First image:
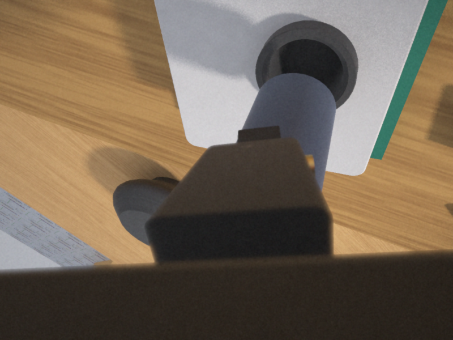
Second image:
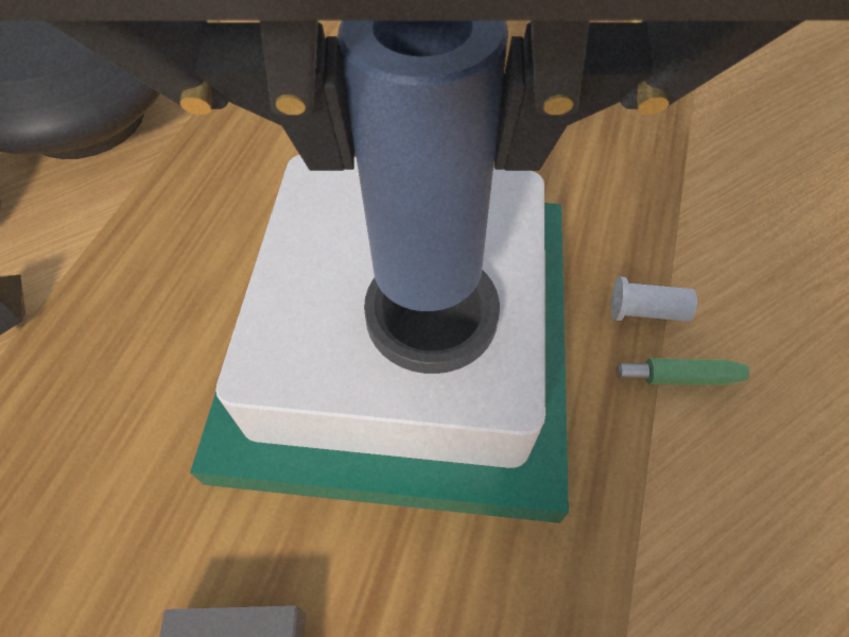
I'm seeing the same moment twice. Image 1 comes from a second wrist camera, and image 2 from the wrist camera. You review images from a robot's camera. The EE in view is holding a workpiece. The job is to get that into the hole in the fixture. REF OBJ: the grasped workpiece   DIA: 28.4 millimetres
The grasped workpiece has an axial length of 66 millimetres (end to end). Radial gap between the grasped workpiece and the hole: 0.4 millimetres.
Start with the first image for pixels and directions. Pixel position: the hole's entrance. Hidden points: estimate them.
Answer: (303, 78)
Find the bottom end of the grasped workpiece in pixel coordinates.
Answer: (294, 108)
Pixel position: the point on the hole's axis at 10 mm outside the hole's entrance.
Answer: (298, 92)
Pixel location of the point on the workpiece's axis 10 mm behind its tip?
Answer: (288, 126)
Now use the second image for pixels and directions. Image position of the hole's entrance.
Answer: (432, 303)
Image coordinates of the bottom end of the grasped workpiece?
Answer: (427, 265)
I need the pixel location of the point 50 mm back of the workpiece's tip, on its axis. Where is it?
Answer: (424, 105)
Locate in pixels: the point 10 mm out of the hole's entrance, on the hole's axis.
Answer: (432, 282)
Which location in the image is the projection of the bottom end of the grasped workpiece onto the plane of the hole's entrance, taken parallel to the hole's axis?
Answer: (427, 303)
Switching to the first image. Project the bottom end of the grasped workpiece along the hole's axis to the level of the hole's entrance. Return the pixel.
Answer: (303, 81)
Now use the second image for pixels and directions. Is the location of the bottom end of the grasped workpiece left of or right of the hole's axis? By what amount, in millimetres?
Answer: Left, 1.3 mm
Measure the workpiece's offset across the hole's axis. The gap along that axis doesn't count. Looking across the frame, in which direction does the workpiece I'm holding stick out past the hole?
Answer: To the left.
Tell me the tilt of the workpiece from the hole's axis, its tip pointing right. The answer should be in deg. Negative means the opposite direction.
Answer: 1.0
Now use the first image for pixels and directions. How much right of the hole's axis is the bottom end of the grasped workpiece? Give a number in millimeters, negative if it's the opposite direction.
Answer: 0.4
